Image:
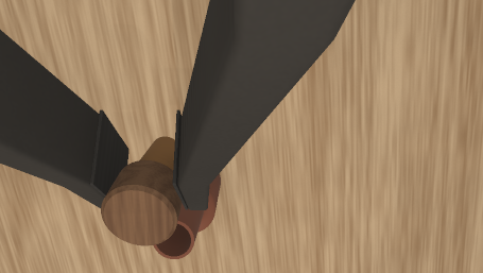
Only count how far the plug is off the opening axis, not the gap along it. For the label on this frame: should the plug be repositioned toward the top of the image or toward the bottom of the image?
Bottom
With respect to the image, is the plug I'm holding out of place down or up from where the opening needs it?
up
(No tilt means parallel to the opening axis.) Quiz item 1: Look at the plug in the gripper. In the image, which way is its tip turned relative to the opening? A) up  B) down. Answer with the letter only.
A
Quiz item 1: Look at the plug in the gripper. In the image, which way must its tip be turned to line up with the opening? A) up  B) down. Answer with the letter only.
B
